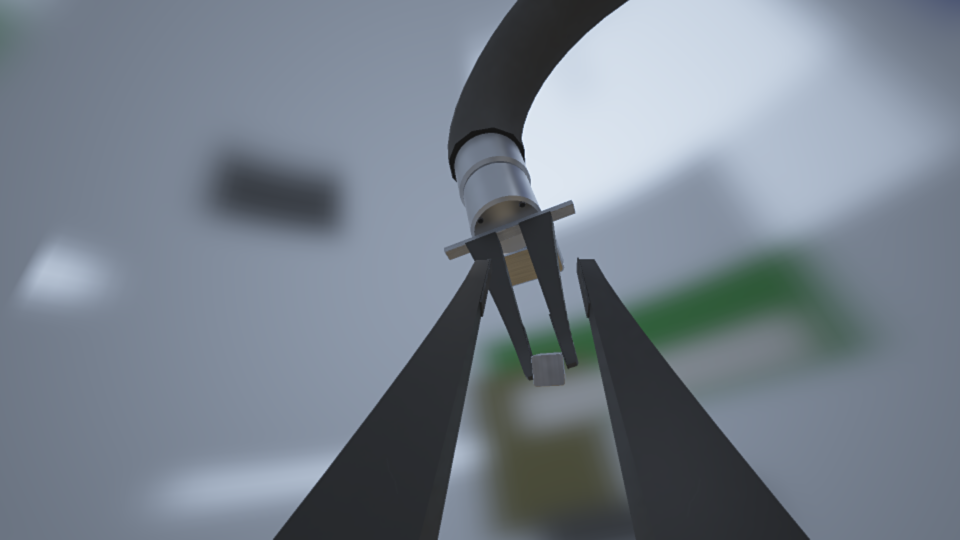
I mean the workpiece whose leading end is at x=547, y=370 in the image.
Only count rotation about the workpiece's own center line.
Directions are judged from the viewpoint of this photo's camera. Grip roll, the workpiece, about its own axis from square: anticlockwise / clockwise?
Clockwise
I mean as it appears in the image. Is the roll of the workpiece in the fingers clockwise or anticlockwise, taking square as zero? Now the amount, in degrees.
Clockwise, 13.5 degrees
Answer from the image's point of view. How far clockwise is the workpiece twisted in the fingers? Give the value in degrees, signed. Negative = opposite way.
13.5
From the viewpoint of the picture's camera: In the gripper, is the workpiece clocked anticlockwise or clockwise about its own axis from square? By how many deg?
Clockwise, 13.5 degrees
